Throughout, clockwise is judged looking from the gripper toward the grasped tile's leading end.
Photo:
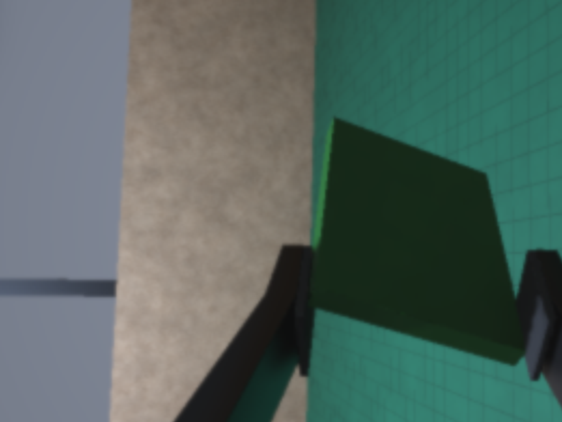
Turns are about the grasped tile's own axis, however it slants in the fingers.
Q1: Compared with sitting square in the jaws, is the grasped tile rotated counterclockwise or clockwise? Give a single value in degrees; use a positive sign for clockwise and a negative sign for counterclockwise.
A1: 22

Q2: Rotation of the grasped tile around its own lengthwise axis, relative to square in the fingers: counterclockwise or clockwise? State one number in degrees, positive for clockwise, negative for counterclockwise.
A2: 22

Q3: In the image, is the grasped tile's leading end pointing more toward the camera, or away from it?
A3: away
